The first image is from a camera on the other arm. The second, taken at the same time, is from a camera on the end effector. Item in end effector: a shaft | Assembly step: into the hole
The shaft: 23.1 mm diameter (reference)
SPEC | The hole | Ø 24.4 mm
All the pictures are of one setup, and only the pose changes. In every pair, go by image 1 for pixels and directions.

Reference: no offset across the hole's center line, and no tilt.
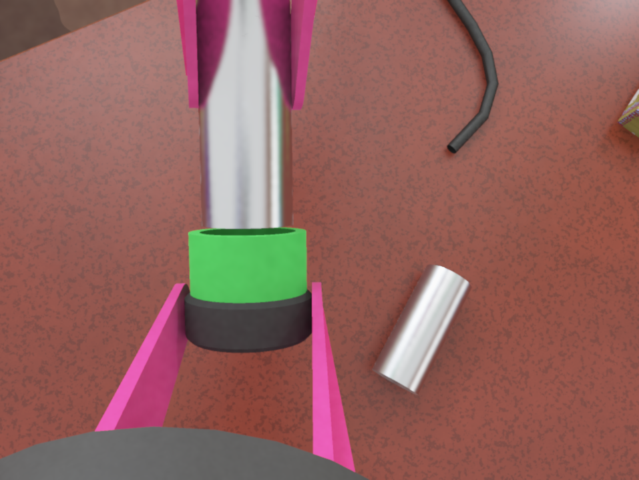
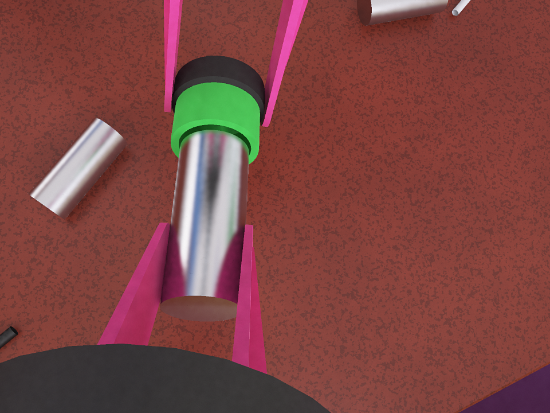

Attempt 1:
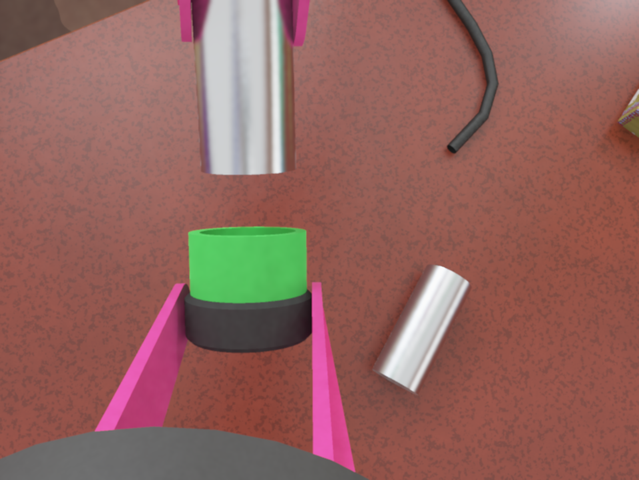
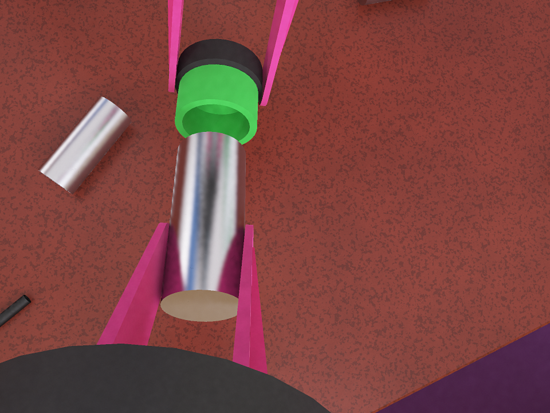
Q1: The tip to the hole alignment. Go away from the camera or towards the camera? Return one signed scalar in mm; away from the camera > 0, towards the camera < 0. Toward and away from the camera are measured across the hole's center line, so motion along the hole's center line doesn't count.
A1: 4.6

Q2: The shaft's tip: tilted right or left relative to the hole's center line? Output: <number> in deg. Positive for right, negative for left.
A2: 1

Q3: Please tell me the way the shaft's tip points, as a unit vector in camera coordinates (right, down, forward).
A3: [0.01, 0.98, 0.21]

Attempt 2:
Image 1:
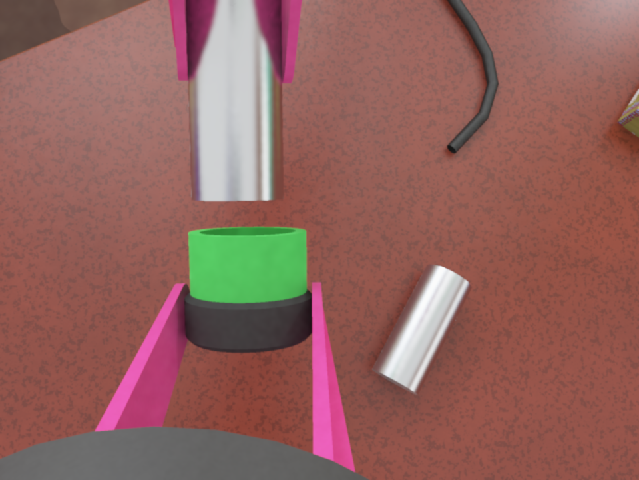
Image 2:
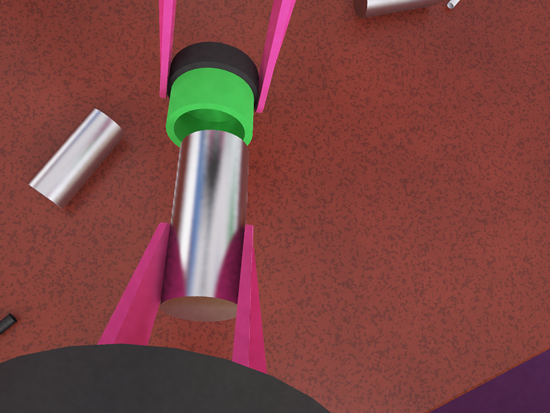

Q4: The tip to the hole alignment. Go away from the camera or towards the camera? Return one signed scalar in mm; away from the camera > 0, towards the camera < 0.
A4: 0.4

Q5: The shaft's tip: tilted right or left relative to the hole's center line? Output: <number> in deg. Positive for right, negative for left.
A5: 0

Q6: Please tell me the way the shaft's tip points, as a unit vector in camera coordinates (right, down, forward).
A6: [0.01, 1.00, 0.10]
